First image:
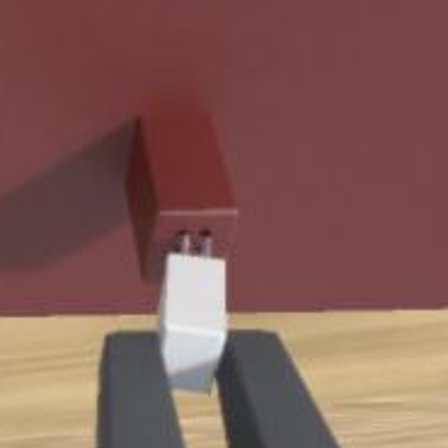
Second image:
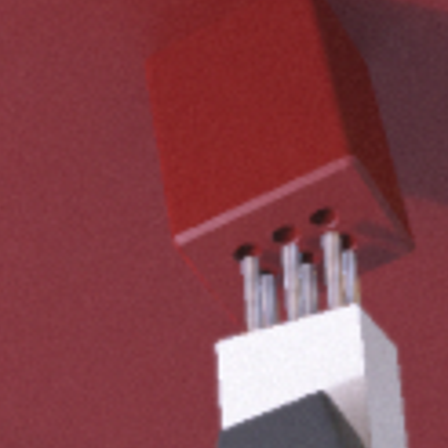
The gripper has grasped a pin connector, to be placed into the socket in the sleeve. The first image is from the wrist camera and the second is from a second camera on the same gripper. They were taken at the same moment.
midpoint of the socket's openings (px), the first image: (189, 250)
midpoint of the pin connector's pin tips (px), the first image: (191, 257)
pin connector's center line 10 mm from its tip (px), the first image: (189, 309)
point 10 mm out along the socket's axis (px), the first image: (204, 314)
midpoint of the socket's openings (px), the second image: (294, 249)
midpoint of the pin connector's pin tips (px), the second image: (298, 258)
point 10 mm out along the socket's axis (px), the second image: (320, 369)
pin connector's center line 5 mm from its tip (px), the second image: (305, 330)
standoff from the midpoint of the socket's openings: 1.0 mm
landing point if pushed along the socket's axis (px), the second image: (296, 247)
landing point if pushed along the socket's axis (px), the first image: (190, 251)

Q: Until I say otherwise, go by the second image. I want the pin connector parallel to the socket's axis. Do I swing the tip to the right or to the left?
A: left

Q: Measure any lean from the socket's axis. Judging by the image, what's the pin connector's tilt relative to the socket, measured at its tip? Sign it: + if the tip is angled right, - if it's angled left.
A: 6°

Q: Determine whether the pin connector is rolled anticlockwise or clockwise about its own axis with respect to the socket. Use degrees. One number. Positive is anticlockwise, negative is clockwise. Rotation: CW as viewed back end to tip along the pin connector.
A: -1

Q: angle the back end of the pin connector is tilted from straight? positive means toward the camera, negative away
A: -14°
